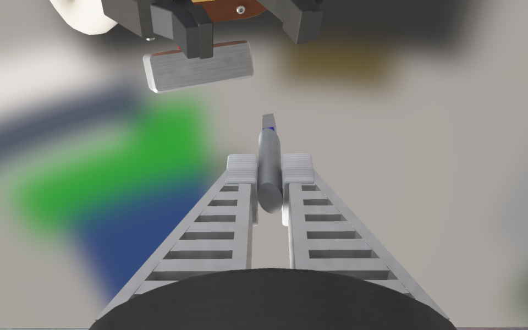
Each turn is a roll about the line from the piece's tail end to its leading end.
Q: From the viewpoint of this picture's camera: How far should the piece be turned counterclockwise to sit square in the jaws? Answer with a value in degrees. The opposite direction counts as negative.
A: -11
